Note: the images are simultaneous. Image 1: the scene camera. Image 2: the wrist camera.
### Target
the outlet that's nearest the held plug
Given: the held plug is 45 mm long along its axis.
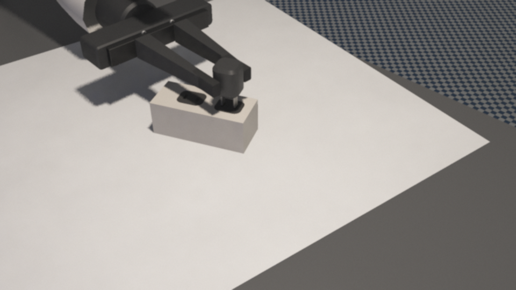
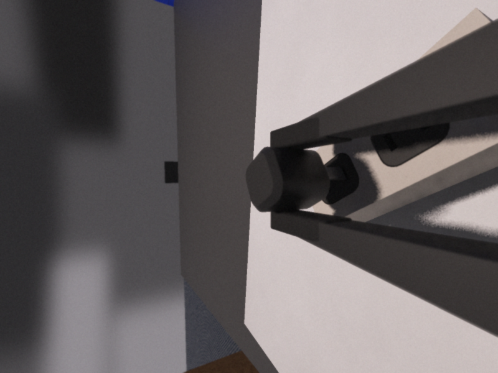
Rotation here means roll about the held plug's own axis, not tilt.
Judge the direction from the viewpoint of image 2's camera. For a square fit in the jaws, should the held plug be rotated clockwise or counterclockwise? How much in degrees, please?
Clockwise, 28°
